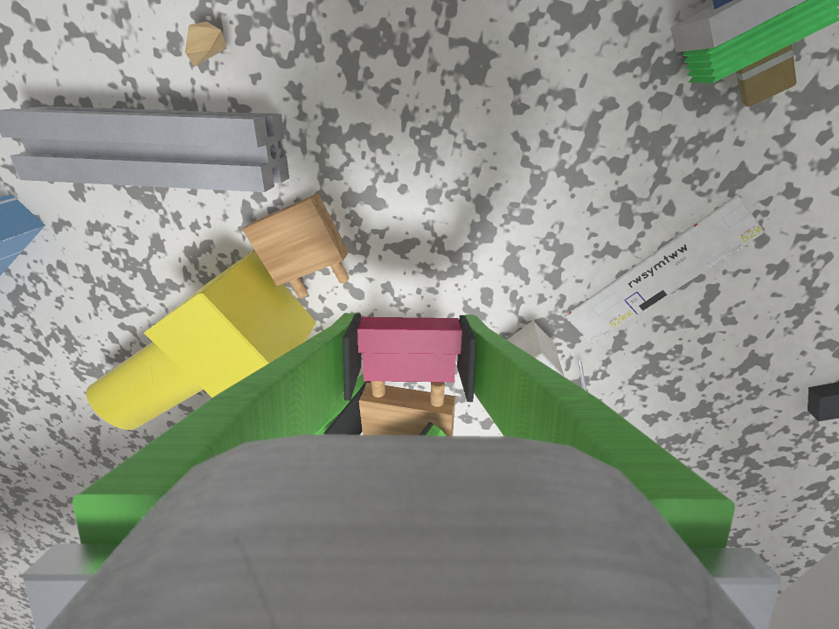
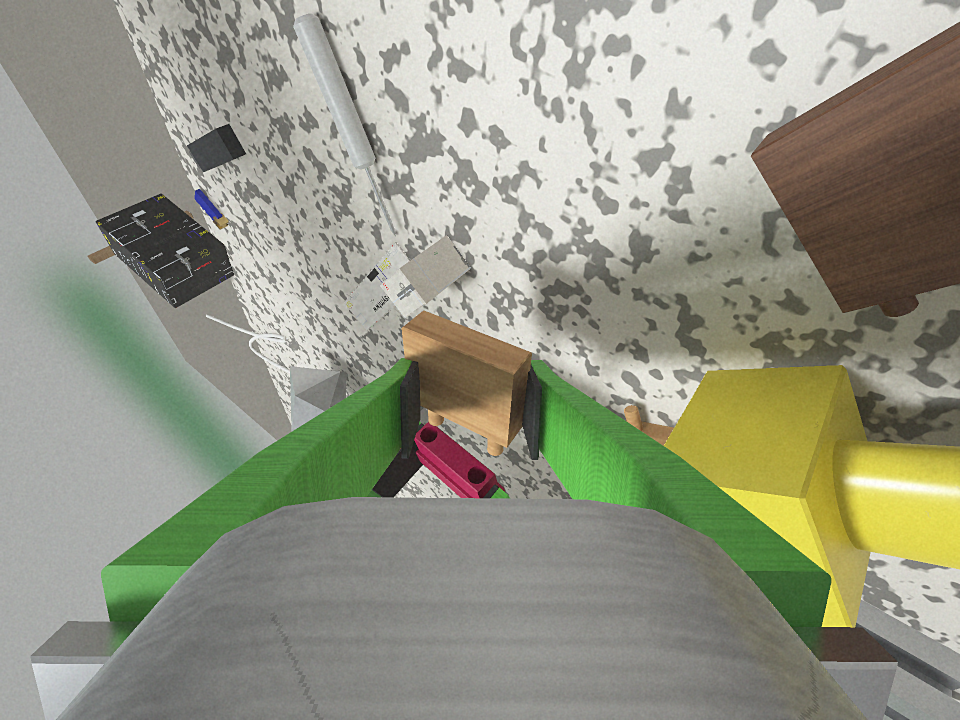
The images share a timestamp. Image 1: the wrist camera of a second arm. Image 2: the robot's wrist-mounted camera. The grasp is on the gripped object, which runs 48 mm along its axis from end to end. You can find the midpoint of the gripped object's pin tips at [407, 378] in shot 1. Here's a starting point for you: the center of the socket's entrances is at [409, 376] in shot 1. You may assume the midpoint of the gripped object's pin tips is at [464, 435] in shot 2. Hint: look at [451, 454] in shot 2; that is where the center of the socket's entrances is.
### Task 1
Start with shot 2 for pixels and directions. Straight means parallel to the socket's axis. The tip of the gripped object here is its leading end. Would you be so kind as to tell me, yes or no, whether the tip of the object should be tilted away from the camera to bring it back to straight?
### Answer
Yes

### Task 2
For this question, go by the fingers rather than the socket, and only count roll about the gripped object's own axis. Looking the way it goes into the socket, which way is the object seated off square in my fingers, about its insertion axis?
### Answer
Clockwise

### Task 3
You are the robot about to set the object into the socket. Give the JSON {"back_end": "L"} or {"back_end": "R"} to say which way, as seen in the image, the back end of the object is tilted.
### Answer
{"back_end": "R"}

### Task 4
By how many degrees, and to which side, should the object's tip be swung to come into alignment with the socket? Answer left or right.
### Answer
12.4 degrees, right

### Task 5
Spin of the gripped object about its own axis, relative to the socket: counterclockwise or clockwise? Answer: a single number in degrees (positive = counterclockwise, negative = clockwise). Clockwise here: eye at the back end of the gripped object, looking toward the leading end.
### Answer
12.4

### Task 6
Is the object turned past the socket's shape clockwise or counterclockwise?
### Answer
counterclockwise

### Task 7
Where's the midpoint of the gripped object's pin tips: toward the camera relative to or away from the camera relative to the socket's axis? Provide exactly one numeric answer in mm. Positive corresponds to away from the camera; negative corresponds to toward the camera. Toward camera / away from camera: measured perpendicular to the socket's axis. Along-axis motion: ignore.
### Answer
2.7

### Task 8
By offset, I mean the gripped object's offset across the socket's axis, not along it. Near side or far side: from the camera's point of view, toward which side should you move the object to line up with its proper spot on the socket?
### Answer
Near side

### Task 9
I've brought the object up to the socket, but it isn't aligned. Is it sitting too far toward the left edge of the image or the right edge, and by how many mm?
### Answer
The right edge, 7.2 mm
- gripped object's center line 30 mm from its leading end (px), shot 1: [408, 423]
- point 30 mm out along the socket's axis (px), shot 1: [408, 435]
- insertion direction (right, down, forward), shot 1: [0.02, -0.93, -0.36]
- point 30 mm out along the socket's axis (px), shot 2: [435, 414]
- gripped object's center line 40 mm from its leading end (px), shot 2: [465, 357]
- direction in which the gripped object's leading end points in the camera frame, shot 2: [-0.02, 0.76, 0.65]
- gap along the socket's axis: 5.2 mm
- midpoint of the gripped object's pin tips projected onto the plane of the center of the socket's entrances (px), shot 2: [467, 441]
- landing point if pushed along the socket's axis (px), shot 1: [407, 367]
